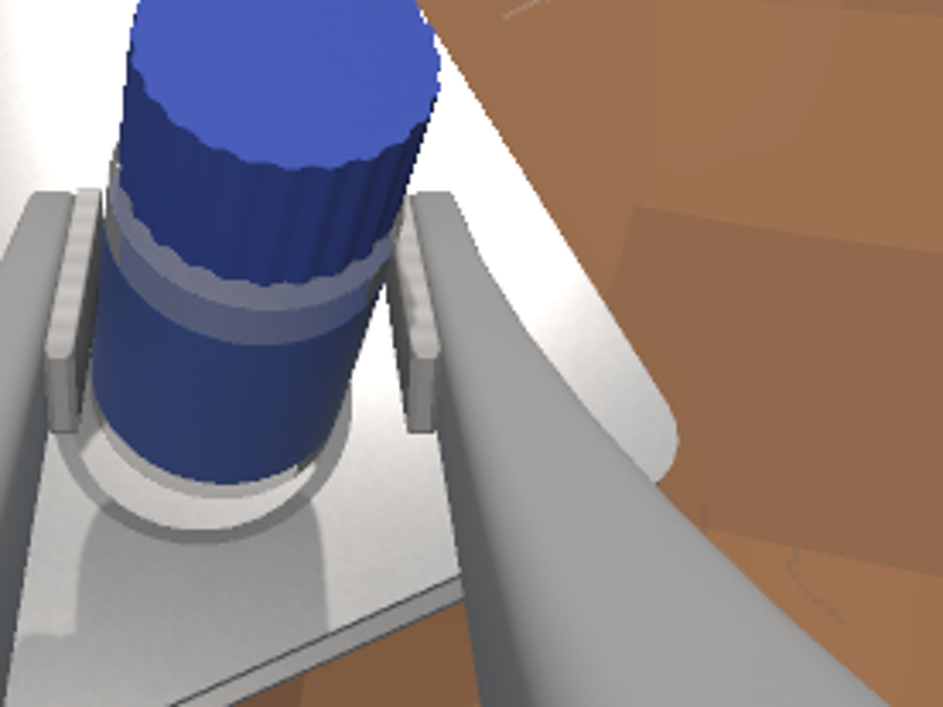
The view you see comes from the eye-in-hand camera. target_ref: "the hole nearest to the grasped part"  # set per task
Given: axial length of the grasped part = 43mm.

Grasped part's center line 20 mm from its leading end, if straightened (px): (208, 288)
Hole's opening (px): (202, 396)
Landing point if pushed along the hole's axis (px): (214, 444)
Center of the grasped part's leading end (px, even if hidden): (212, 396)
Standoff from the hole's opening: 0.0109 m
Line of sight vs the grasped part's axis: 31°
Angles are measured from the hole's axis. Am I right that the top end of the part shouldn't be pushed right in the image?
Yes
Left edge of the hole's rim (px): (69, 403)
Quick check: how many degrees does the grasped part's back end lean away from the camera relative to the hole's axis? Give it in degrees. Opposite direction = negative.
7
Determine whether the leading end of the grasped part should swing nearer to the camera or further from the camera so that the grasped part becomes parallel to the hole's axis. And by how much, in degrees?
7° further
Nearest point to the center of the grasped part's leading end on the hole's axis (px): (199, 346)
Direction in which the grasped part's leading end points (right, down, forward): [-0.12, 0.64, 0.76]
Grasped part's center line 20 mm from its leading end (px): (242, 258)
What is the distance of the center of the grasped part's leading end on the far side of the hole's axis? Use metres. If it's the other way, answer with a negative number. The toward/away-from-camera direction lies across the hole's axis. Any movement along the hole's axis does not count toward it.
-0.0047
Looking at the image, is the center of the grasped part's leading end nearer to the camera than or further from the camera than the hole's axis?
Nearer
